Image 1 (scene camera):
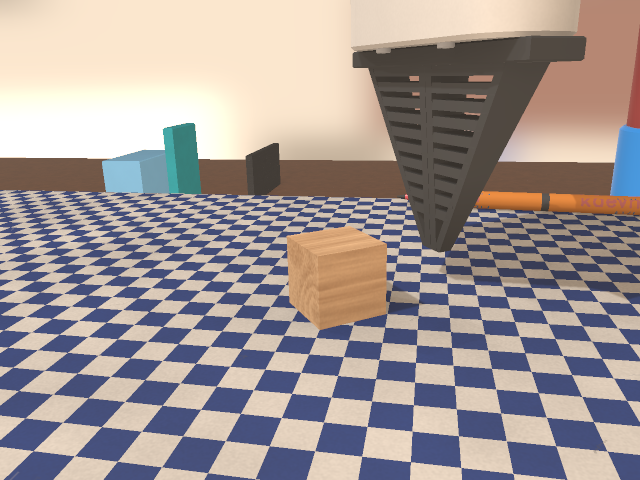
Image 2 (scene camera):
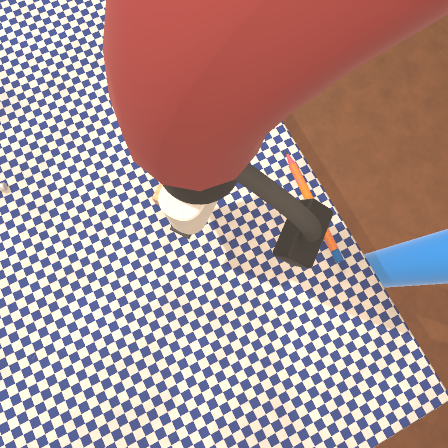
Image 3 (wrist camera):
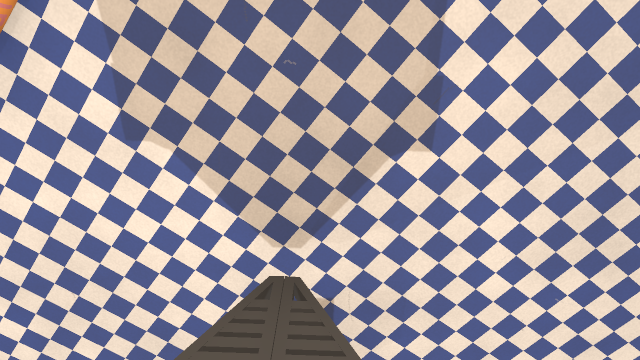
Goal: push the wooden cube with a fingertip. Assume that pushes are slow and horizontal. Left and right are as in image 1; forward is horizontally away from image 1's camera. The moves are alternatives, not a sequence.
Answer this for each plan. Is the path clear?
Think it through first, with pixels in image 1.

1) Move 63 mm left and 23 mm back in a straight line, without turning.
Path of the gripper's tip: (436, 247) to (253, 273)
Height above the table: 12 mm to 12 mm
After 30 mm, a finger hits the wooden cube at (366, 235).
Answer: No

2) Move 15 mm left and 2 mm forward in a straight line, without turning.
Path of the gripper's tip: (436, 247) to (393, 247)
Height above the table: 12 mm to 12 mm
Nothing is in the way.
Answer: Yes

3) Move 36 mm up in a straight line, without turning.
Path of the gripper's tip: (436, 247) to (440, 147)
Height above the table: 12 mm to 47 mm
Nothing is in the way.
Answer: Yes
